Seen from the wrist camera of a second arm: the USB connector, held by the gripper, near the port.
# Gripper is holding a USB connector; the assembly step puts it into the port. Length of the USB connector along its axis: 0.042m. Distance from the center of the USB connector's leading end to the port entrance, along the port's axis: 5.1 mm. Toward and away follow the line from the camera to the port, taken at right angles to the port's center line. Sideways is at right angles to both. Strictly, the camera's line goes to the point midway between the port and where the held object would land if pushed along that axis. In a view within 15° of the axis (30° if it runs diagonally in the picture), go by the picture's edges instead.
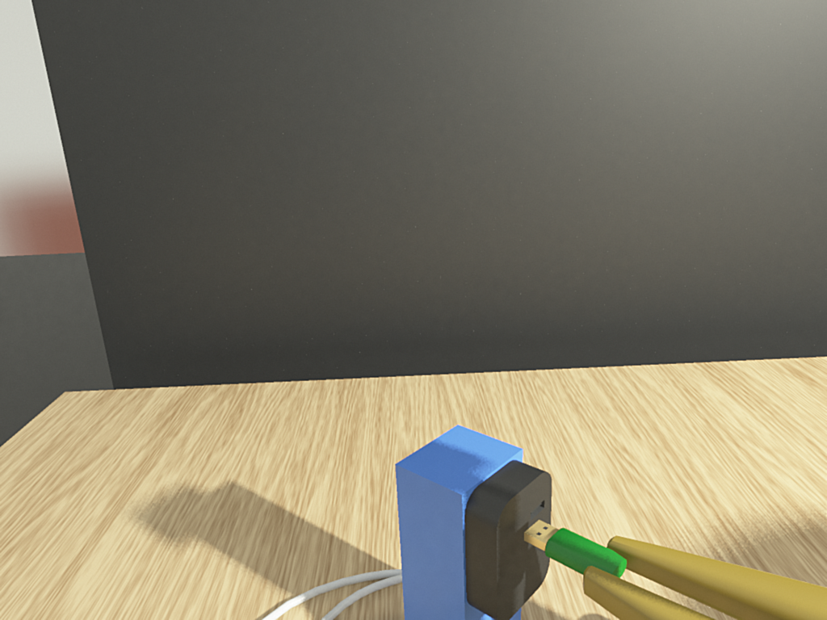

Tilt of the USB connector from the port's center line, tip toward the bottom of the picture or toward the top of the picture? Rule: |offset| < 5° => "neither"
neither
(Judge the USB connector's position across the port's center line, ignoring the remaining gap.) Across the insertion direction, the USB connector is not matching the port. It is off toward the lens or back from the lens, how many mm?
Toward the lens, 10 mm.
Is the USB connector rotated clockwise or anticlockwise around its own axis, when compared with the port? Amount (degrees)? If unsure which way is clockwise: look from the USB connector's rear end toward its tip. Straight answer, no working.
0.2° clockwise
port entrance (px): (537, 509)
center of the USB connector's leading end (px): (531, 529)
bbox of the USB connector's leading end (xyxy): [523, 519, 538, 540]
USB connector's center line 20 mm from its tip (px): (570, 549)
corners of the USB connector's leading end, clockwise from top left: (523, 532), (538, 519), (538, 527), (523, 540)
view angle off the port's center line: 65.5°
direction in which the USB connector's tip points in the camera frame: [-0.72, -0.19, 0.67]
